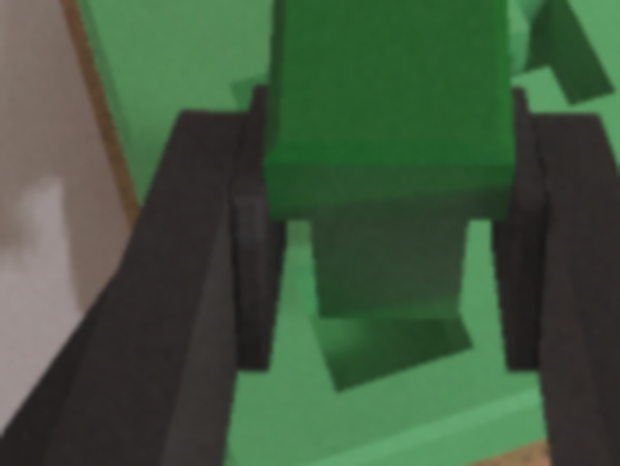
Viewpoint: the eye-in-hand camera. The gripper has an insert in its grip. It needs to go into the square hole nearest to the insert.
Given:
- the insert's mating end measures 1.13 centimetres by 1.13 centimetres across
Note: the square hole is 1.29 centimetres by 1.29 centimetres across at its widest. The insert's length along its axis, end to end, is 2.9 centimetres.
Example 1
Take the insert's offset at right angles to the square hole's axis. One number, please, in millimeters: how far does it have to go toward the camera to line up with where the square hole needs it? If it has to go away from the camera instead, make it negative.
-1 mm
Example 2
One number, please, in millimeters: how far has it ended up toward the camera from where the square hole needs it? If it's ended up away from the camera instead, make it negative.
+1 mm
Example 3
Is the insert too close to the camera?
Yes.
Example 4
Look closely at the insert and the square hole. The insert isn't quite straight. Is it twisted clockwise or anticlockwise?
clockwise
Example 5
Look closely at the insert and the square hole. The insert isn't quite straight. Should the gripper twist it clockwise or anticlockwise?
anticlockwise
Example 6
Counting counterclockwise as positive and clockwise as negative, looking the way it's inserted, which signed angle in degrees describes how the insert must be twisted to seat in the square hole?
20°
